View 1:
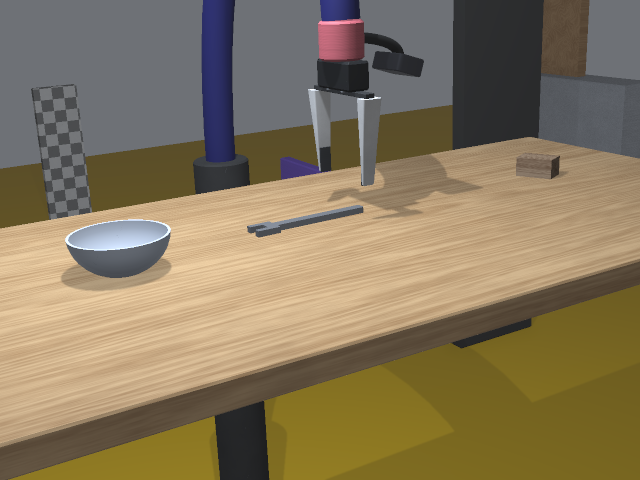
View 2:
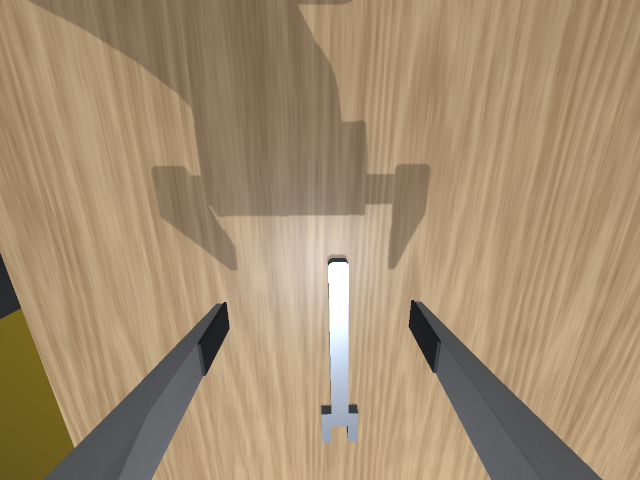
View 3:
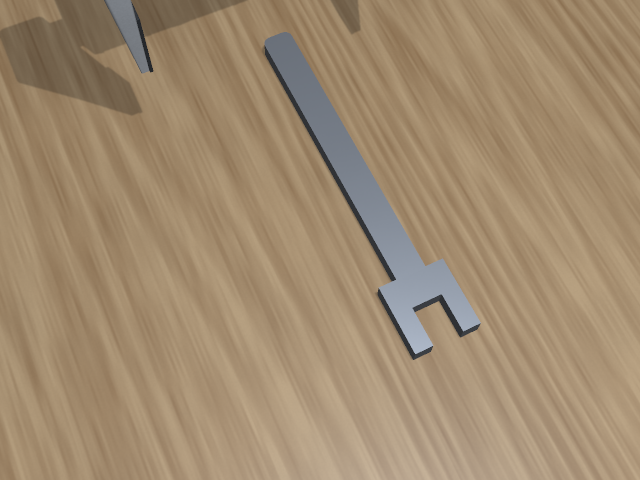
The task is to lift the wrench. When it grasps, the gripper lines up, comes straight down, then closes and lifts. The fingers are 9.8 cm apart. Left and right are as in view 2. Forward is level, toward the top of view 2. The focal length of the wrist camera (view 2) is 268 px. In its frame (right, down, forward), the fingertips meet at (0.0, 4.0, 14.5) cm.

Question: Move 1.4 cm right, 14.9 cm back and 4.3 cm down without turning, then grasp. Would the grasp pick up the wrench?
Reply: Yes.

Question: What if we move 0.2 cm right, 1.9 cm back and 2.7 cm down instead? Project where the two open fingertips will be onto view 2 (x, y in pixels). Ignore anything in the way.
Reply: (247, 317) and (396, 316)

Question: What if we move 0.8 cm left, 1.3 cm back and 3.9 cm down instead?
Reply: (236, 299) and (378, 297)

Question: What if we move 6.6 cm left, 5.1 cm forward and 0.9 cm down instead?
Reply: (96, 218) and (286, 217)

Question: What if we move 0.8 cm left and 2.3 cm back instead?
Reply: (218, 350) and (391, 348)
